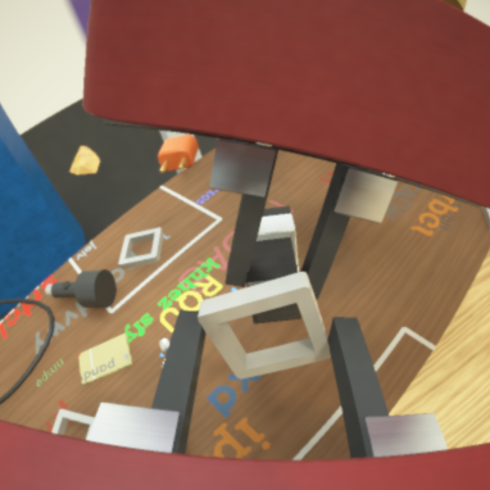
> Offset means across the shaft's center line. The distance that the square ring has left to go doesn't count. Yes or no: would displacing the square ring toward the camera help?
No
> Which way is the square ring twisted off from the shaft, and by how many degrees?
Counterclockwise, 12°
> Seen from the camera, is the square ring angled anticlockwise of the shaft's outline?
Yes
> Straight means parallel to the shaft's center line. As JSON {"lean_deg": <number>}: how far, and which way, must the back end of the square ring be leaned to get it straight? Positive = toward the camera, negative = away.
{"lean_deg": 8}
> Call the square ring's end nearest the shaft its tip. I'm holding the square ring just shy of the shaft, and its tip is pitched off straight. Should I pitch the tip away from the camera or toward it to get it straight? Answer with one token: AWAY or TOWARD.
AWAY
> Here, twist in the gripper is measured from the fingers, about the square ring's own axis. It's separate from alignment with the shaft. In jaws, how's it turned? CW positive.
-23°
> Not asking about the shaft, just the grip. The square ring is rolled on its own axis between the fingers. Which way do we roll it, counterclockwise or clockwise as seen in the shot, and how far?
Clockwise, 23°
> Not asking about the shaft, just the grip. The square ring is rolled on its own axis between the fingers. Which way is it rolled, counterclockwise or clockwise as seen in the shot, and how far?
Counterclockwise, 23°
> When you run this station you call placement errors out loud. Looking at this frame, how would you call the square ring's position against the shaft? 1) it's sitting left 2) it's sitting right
1
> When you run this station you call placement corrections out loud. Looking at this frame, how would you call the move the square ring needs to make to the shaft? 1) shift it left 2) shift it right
2
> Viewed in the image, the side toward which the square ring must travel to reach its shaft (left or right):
Right
